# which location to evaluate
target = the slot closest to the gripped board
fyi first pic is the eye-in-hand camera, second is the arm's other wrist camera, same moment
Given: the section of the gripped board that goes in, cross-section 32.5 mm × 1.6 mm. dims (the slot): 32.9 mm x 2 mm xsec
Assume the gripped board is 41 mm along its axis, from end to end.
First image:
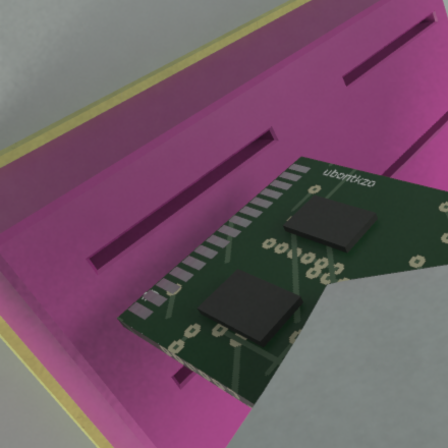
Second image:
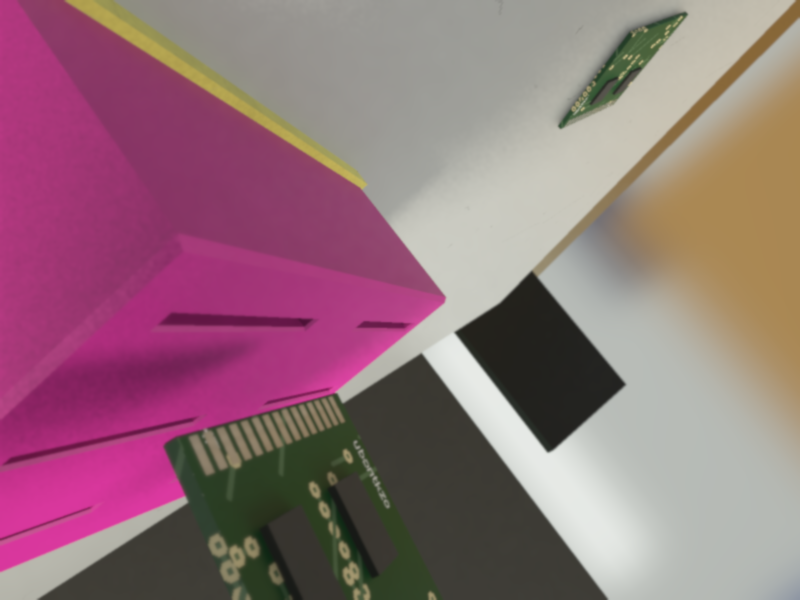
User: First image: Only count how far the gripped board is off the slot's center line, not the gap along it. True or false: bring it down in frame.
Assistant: False
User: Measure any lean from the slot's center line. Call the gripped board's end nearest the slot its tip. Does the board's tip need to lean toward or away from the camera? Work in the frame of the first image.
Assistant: It needs to lean away from the camera.
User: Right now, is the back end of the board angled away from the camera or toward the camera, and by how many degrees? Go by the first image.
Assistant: Away from the camera, 6 degrees
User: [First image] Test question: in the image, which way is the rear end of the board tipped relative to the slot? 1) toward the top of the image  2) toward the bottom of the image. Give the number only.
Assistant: 2
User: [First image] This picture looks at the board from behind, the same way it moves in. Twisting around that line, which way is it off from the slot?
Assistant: Counterclockwise.
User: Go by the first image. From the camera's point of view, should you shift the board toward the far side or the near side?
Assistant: The far side
